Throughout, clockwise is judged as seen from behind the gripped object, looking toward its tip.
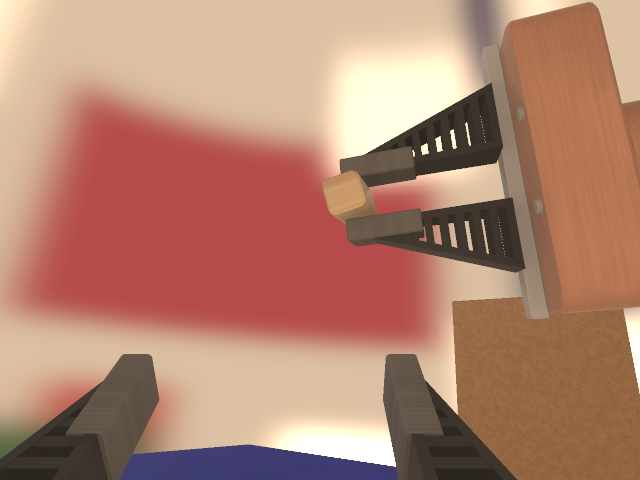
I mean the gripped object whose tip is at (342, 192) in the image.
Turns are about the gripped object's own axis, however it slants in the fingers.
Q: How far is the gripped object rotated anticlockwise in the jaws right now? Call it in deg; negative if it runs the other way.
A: -10

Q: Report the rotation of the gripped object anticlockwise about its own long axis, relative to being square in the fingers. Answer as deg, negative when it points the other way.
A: -10
